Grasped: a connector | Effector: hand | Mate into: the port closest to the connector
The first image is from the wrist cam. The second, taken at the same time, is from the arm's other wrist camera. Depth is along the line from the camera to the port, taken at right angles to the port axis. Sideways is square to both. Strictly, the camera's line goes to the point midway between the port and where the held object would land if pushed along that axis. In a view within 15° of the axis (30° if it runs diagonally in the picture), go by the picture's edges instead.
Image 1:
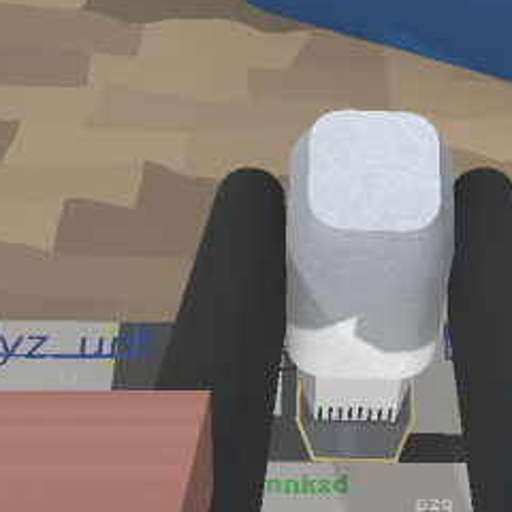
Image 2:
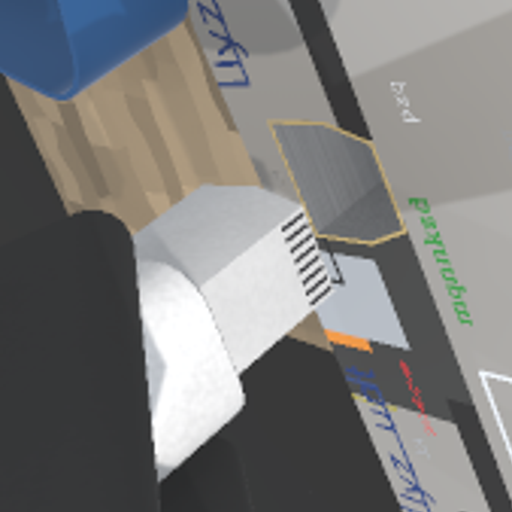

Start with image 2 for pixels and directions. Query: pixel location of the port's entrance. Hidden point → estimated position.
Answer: (338, 183)
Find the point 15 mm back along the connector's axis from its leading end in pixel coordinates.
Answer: (179, 317)
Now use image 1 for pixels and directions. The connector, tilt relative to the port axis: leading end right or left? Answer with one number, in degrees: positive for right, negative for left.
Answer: -3
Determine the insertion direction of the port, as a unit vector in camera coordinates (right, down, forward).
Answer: [0.00, 0.61, 0.79]
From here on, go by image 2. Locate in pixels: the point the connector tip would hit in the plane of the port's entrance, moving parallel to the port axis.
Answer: (345, 184)
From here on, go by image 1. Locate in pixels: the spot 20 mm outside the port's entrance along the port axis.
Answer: (354, 333)
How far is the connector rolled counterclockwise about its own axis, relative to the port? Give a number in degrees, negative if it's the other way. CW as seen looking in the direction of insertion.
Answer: 0
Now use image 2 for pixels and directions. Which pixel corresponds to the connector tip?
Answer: (271, 244)
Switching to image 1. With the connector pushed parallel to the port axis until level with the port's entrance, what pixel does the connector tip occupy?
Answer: (355, 416)
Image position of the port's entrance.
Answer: (355, 409)
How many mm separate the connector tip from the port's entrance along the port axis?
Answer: 12.5 mm
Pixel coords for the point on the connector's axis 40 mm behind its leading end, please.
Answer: (370, 209)
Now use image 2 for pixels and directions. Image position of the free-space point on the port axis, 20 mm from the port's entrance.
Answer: (218, 281)
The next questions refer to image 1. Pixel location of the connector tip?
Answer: (354, 370)
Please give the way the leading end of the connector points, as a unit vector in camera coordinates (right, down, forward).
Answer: [-0.05, 0.54, 0.84]
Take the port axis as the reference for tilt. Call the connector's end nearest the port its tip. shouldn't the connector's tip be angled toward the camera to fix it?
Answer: yes
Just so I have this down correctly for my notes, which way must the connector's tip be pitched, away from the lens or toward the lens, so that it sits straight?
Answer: Toward
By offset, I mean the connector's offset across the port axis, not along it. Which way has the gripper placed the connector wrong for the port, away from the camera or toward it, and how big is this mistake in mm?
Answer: Toward the camera, 1.1 mm.
